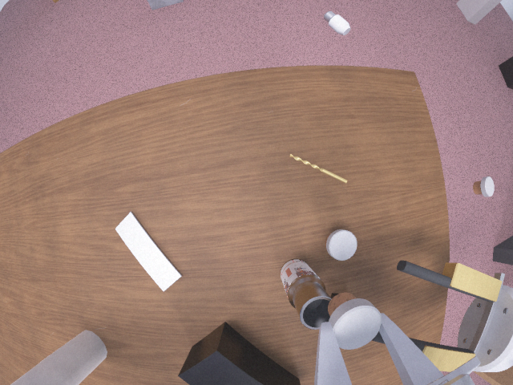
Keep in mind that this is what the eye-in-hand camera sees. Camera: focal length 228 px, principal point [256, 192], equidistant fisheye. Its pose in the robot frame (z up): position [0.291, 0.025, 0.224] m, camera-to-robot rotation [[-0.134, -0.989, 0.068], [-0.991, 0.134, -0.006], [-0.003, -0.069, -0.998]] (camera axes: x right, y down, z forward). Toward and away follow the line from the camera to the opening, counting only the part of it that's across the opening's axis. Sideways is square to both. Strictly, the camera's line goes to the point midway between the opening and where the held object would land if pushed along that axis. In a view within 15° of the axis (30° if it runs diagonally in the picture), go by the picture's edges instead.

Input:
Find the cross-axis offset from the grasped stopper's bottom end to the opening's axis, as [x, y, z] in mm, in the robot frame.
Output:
[-2.7, 14.9, 0.0]
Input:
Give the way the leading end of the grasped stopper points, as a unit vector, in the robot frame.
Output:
[0.06, -0.04, -1.00]
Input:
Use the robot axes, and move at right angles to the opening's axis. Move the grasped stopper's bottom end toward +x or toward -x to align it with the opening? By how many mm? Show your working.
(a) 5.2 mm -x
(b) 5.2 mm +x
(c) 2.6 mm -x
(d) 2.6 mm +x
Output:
Move to the right ≈ -14.5 mm, along [0.46, -0.89, 0.00]
Move away from the viewer ≈ -4.6 mm, along [-0.89, -0.46, 0.00]
x: -14.5 × 0.46 + -4.6 × -0.89 = -2.6 mm
Answer: c
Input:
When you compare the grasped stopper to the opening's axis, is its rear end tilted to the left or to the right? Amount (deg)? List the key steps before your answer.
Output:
Leading end at [342, 306]
20 mm back along its center line: [353, 321]
If it were straight, that would be at [354, 319]
The difference has a component of 2.4 px to the left
At about 1.85 px/mm, that's 2.4 / 1.85 = 1.3 mm
Its rear end leans asin(1.3 / 20) = 4° that way, so its leading end points to the right
Answer: Left, 4 degrees
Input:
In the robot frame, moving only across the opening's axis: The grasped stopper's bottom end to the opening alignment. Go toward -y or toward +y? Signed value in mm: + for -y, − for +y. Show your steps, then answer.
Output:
Move to the right ≈ -14.5 mm, along [0.46, -0.89, 0.00]
Move away from the viewer ≈ -4.6 mm, along [-0.89, -0.46, 0.00]
y: -14.5 × -0.89 + -4.6 × -0.46 = 15.0 mm
Answer: -15.0
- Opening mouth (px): [318, 313]
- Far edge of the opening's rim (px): [326, 324]
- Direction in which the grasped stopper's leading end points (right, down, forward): [0.04, 0.00, 1.00]
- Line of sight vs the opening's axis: 31 degrees
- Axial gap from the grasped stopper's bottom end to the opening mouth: 1.8 mm
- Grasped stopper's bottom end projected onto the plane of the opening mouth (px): [341, 304]
